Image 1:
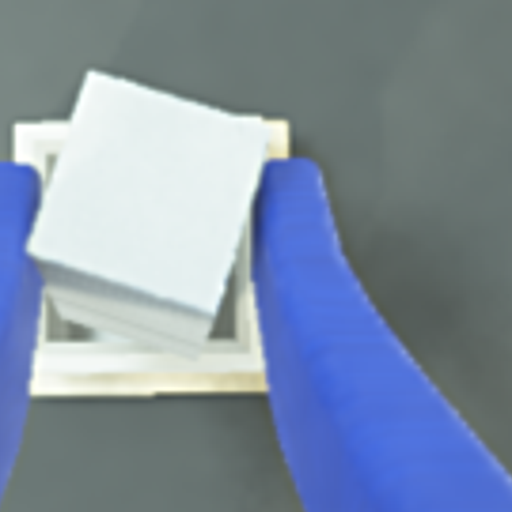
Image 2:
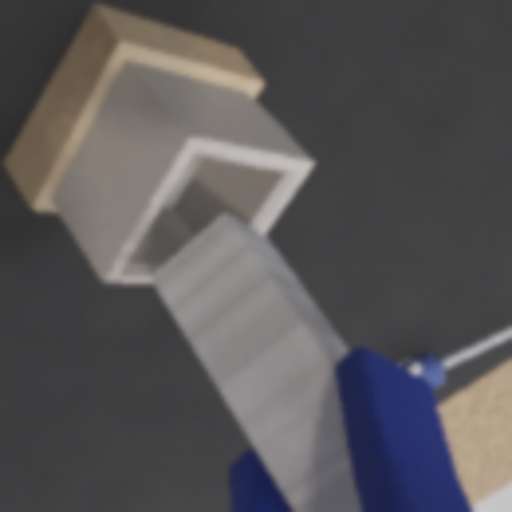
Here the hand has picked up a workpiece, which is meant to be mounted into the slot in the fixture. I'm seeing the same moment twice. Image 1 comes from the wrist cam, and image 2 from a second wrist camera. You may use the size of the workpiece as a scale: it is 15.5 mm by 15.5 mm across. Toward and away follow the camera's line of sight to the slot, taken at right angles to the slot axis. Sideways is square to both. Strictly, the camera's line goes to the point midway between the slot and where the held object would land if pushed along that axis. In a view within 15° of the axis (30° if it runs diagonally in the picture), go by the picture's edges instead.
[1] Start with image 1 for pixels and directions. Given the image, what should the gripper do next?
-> Swing the workpiece's rear end 6.2 degrees left and 4.3 degrees down in the image, pivoting on its leading end. Roll it 18.6 degrees counterclockwise, as seen from its rear end. Move the workpiece 3.5 mm up in the image. Then guide it straight in.

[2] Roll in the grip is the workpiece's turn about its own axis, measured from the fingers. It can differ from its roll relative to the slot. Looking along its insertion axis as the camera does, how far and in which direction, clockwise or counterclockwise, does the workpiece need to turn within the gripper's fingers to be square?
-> It needs to turn 18.6° counterclockwise in the fingers.

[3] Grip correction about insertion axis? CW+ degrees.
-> -18.6°
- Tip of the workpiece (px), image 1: (150, 271)
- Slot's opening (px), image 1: (138, 243)
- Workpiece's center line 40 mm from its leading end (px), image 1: (151, 208)
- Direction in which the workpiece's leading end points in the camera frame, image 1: [0.01, 0.32, 0.95]
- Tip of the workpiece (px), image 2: (209, 256)
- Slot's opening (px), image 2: (211, 222)
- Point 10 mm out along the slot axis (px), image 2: (243, 262)
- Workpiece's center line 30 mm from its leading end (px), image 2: (313, 411)
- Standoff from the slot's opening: 6.4 mm
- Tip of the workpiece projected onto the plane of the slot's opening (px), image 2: (190, 230)
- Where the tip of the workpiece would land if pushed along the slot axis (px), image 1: (157, 274)

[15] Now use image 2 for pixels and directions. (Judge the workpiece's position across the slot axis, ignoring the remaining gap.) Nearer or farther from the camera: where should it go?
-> farther

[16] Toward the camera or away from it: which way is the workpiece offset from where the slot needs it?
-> Toward

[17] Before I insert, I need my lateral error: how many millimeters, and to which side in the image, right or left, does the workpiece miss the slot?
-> 3.6 mm, left

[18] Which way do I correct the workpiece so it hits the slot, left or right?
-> right
